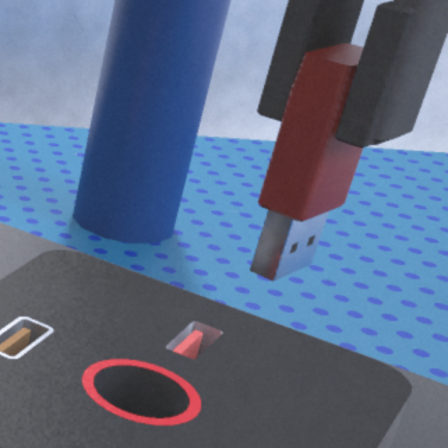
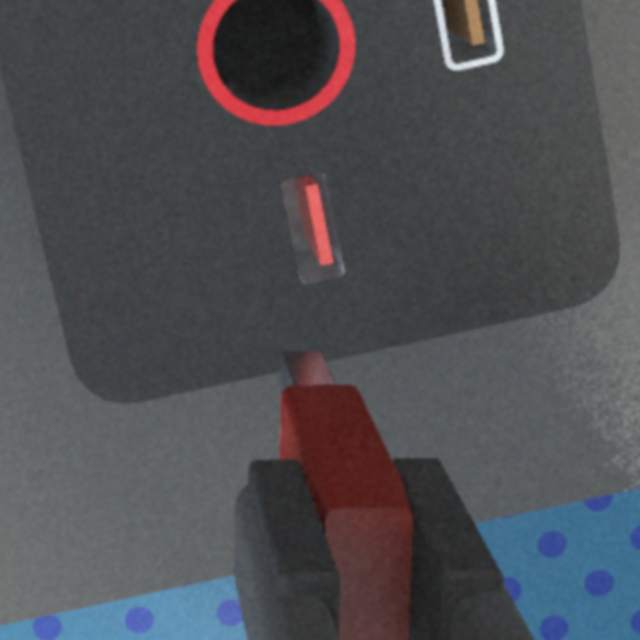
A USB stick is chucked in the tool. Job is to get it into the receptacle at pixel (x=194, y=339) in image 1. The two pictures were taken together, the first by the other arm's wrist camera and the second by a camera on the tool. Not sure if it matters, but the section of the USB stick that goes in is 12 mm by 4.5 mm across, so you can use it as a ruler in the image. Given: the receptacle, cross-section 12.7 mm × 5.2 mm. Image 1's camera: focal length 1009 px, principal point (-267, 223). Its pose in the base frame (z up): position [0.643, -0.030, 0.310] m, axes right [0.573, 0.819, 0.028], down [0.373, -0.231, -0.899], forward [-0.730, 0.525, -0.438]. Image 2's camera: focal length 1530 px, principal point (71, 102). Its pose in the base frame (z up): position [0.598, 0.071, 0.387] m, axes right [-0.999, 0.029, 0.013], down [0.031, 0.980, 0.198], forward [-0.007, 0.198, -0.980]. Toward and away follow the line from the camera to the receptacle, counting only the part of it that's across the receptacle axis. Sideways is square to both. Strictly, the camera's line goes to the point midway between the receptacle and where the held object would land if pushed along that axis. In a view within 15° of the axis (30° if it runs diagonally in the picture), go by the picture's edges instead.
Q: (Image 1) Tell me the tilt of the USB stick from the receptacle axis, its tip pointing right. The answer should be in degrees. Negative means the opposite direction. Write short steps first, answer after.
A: Tip at (280, 268)
30 mm back along its center line: (332, 103)
If it were straight, that would be at (330, 103)
The difference has a component of 2.8 px right
At about 7.14 px/mm, that's 2.8 / 7.14 = 0.4 mm
Its rear end leans asin(0.4 / 30) = 1° that way, so its tip points left
=> -1
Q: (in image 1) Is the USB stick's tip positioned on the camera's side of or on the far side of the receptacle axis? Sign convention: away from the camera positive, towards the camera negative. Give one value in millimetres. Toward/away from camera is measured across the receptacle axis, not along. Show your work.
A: Image 1: tip at (280, 268), receptacle at (194, 339)
Image 2: tip at (300, 401), receptacle at (312, 228)
Let g be the gap along the axis, d the offset away from image 1's camera, and s the offset to the right in image 1
s ≈ 9.7 mm
In image 1 it looks 15.7 mm out along the axis: 0.88 g + 0.48 d - 0.01 s = 15.7
In image 2 it looks 15.6 mm out along the axis: 0.32 g + 0.94 d - 0.09 s = 15.6
Solving: g = 10.3 mm, d = 14.0 mm
=> 14.0
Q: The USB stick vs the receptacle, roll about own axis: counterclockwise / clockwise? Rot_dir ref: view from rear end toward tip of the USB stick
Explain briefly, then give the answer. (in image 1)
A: Across its tip, its midline runs from (267, 262) to (292, 273)
Matched to the receptacle, that would run from (266, 263) to (294, 273)
So it's rolled about 12° clockwise
=> clockwise
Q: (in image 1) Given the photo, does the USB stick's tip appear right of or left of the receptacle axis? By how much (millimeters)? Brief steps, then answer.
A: Tip at (280, 268), receptacle at (194, 339)
Gap along the axis ≈ 10.5 mm
Pushed straight in, it lands at (264, 320)
Its miss has a component of 62.1 px right
Scale that way ≈ 6.42 px/mm
Offset = 62.1 / 6.42 = 9.7 mm
=> right, 9.7 mm
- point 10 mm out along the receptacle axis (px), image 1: (208, 288)
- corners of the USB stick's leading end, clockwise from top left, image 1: (248, 271), (286, 254), (311, 265), (273, 282)
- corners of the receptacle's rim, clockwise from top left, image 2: (280, 181), (324, 171), (345, 275), (301, 285)
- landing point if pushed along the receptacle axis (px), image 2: (286, 366)
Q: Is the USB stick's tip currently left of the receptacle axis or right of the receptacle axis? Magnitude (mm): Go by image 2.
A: left, 9.8 mm
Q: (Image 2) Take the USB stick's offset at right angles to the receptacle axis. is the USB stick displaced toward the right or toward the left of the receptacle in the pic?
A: toward the left
